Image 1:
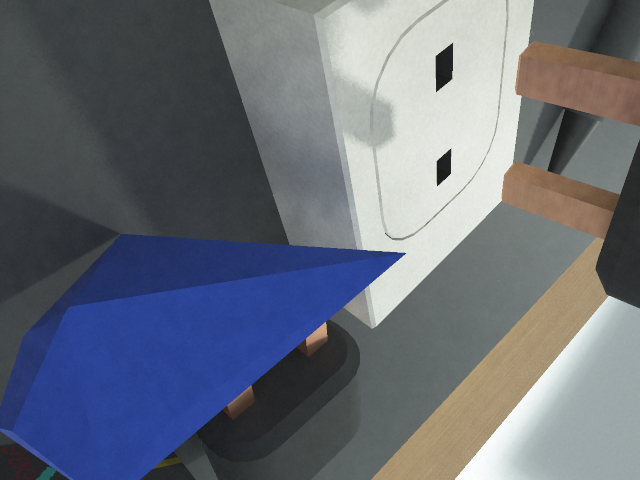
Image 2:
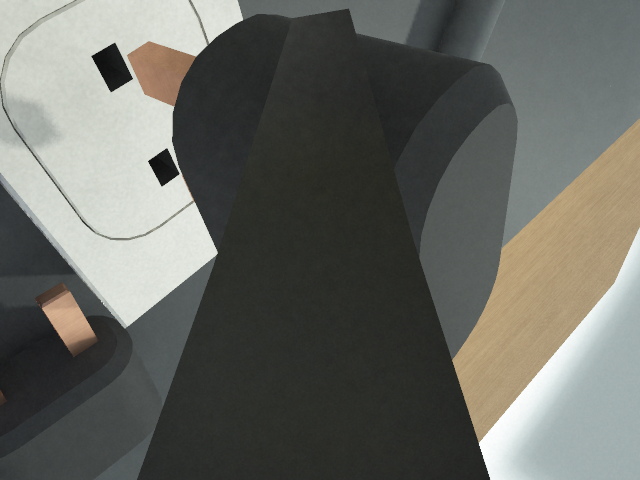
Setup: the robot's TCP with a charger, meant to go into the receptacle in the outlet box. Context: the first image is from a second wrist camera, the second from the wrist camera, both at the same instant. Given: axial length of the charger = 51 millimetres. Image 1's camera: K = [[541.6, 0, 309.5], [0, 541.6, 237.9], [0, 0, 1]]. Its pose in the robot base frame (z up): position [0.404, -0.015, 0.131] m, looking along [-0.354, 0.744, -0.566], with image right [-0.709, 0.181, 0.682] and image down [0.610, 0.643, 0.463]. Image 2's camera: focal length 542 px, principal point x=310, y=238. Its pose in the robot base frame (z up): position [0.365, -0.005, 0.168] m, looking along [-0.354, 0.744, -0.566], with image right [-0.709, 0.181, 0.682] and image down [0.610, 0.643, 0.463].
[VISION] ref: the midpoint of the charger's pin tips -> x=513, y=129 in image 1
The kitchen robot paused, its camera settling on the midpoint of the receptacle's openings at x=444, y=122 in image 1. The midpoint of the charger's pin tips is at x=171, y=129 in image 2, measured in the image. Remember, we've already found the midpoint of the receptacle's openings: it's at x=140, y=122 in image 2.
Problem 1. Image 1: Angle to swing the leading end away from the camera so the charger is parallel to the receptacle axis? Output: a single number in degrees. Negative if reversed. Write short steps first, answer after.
Leading end at x=513, y=129
10 mm back along its center line: x=577, y=148
If it were straight, that would be at x=574, y=153
The difference has a component of 1.6 px farther from the camera
At about 1.95 px/mm, that's 1.6 / 1.95 = 0.8 mm
Its tail end leans asin(0.8 / 10) = 5° that way, so its leading end points closer to the camera
Final answer: +5
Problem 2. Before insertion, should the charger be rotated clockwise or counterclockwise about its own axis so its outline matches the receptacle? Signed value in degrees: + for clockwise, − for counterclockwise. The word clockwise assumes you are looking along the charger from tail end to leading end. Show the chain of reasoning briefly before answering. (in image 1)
Across its leading end, its midline runs from x=504, y=193 to x=524, y=47
Matched to the receptacle, that would run from x=505, y=192 to x=523, y=48
So it's rolled about 1° clockwise
Final answer: -1
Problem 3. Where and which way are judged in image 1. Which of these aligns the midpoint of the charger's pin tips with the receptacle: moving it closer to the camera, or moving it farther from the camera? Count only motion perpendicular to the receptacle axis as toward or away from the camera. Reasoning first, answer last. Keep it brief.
Image 1: leading end at x=513, y=129, receptacle at x=444, y=122
Image 2: leading end at x=171, y=129, receptacle at x=140, y=122
Let g be the gap along the axis, d the offset away from image 1's camera, and s the offset downward in image 1
s ≈ -3.1 mm
In image 1 it looks 10.3 mm out along the axis: 0.88 g + 0.47 d + 0.01 s = 10.3
In image 2 it looks 4.4 mm out along the axis: 0.57 g + 0.77 d + 0.29 s = 4.4
Solving: g = 13.3 mm, d = -3.0 mm
Final answer: Farther
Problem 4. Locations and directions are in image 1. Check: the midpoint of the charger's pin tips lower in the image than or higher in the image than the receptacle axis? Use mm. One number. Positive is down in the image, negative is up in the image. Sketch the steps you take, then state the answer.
Leading end at x=513, y=129, receptacle at x=444, y=122
Gap along the axis ≈ 13.4 mm
Pushed straight in, it lands at x=443, y=102
Its miss has a component of 18.3 px up in the image
Scale that way ≈ 5.98 px/mm
Offset = 18.3 / 5.98 = 3.1 mm
Final answer: -3.1
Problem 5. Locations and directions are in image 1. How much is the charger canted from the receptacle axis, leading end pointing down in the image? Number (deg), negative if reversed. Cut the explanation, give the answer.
+5
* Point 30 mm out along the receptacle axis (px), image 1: x=612, y=191
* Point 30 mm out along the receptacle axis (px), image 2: x=244, y=191
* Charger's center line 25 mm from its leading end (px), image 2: x=288, y=181
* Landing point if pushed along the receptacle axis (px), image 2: x=129, y=102
